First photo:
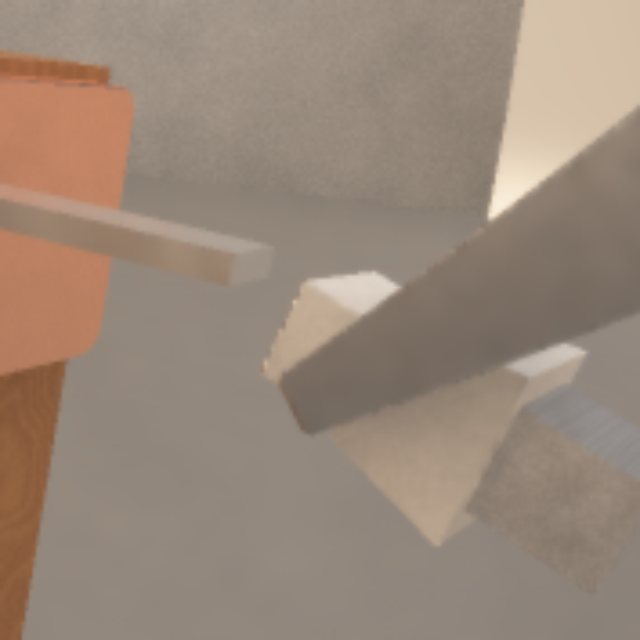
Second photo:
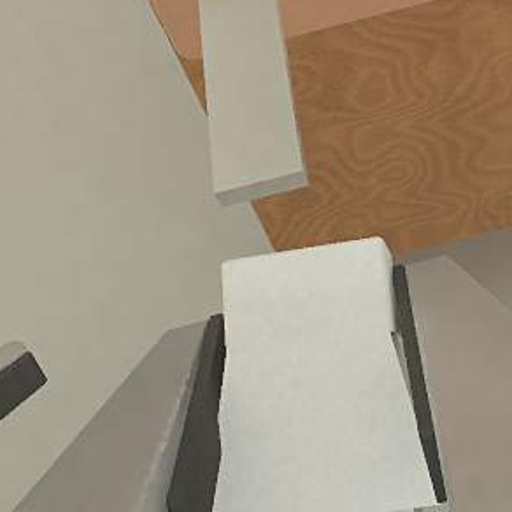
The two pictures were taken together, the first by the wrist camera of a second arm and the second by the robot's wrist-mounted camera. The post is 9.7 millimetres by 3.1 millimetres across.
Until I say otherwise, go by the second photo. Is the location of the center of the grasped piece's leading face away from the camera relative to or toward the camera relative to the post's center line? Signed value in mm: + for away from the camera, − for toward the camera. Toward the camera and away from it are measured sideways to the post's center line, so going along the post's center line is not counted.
4
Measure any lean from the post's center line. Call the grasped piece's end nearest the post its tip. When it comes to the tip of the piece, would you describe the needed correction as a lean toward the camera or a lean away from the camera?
Away
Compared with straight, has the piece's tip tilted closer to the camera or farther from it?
Closer to the camera.
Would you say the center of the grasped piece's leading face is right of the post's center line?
yes
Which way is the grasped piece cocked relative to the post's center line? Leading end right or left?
right
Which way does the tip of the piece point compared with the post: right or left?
Right
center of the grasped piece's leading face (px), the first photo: (319, 320)
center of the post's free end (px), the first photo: (252, 265)
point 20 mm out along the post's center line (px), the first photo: (451, 314)
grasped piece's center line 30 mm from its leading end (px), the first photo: (583, 486)
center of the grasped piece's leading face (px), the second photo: (308, 257)
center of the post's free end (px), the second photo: (262, 189)
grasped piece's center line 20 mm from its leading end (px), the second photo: (331, 480)
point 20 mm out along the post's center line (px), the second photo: (286, 384)
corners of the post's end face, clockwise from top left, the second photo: (214, 193), (303, 170), (309, 185), (221, 207)
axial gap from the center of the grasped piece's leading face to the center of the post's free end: 7 mm
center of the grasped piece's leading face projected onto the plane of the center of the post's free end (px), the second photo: (299, 200)
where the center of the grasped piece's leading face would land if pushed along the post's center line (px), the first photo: (258, 304)
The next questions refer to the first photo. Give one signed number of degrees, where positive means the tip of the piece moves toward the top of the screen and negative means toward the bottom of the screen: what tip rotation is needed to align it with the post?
-16
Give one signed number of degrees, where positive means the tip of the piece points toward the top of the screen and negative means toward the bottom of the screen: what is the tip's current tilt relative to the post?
16
